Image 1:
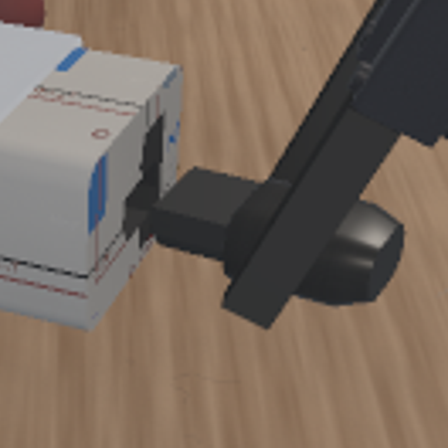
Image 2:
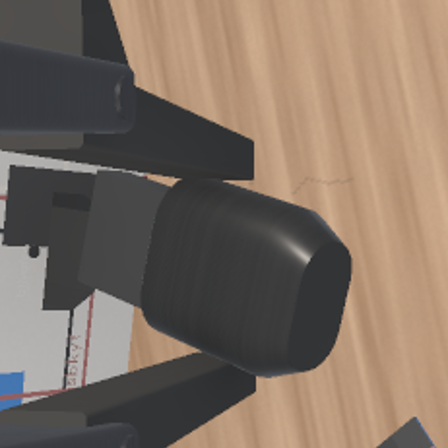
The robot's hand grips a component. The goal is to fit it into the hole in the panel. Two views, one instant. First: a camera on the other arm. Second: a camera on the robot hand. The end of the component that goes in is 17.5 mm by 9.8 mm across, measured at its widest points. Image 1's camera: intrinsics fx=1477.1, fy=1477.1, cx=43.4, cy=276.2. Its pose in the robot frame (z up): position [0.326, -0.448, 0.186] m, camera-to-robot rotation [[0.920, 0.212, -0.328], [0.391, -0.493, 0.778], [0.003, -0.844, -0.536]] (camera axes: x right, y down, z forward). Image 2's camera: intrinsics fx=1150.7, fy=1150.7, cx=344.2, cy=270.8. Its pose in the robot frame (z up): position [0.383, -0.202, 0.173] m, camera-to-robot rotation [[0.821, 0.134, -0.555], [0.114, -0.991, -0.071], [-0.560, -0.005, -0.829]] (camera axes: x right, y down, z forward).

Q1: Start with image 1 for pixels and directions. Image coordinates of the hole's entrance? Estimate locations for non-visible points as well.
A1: [139, 203]
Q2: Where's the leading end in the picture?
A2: [172, 208]
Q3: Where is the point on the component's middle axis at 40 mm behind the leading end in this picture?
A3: [371, 258]
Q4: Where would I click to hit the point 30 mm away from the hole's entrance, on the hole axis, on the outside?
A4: [294, 235]
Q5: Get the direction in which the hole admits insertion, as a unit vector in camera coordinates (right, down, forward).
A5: [-0.92, -0.21, 0.33]
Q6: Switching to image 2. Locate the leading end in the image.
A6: [110, 225]
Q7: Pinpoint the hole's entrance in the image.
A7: [73, 252]
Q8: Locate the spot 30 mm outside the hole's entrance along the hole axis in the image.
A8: [219, 278]
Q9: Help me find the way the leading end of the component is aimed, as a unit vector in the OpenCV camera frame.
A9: [-0.77, -0.28, 0.57]
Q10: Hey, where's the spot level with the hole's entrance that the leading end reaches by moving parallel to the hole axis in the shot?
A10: [88, 222]
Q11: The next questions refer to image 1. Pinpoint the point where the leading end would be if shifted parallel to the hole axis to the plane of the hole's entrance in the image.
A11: [147, 202]
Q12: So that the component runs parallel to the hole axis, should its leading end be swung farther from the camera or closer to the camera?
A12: Closer
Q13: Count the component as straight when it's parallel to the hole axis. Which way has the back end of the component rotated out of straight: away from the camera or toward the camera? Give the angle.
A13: Toward the camera, 8°
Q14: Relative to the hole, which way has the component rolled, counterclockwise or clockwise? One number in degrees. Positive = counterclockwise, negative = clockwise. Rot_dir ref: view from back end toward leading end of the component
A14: 2
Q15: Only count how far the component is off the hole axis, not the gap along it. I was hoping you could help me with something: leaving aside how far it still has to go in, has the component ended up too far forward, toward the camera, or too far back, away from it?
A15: back
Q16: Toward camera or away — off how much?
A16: 5.4 mm away from the camera.
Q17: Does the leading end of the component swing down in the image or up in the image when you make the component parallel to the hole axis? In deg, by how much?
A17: Down, 2°
